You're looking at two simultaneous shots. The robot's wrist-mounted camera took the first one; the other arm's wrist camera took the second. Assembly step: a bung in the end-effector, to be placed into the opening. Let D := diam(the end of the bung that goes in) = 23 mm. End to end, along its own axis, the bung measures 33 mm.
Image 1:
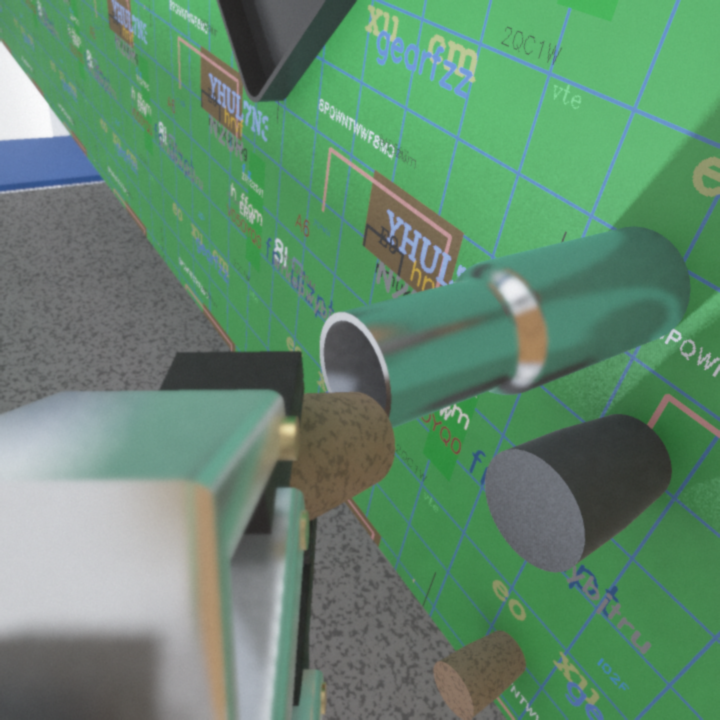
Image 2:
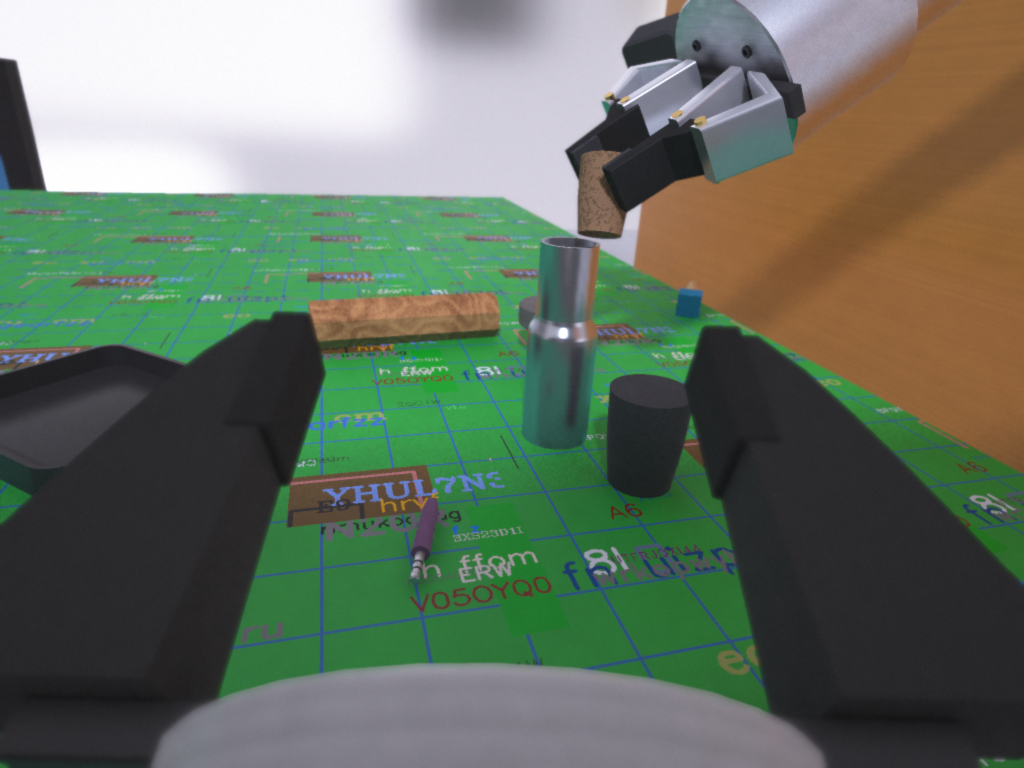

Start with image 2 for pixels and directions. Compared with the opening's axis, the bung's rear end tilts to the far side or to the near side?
far side
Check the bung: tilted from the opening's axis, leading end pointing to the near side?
yes
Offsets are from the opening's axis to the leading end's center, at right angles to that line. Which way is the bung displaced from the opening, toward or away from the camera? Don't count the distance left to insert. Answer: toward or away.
toward
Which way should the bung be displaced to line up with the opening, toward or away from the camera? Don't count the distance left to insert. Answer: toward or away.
away
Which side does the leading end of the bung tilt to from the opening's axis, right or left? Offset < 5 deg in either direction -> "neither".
neither
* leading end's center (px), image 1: x=357, y=438
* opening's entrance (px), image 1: x=352, y=374
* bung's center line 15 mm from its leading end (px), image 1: x=304, y=454
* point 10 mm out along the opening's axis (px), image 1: x=311, y=387
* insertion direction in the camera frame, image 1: [0.82, -0.25, 0.51]
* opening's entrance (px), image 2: x=570, y=242
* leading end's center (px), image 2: x=599, y=234
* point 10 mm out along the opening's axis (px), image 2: x=572, y=219
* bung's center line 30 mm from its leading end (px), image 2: x=607, y=166
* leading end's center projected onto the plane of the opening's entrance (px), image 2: x=598, y=245
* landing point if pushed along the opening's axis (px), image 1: x=375, y=431
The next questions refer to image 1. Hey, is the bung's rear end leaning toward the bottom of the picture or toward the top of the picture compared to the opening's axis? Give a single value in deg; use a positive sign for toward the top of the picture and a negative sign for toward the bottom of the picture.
4
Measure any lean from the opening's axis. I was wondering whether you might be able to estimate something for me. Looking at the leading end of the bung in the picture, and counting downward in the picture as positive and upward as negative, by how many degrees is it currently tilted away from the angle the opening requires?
+4°
